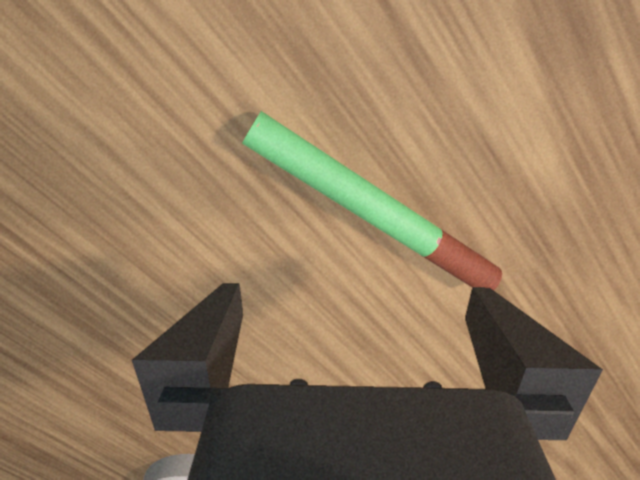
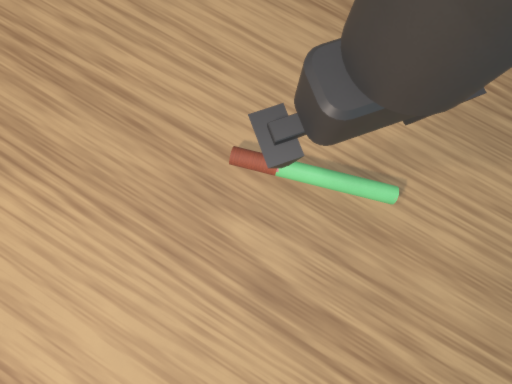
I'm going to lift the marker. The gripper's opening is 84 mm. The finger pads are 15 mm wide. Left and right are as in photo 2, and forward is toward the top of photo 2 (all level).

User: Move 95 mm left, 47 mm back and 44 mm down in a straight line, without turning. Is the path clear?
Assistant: Yes.
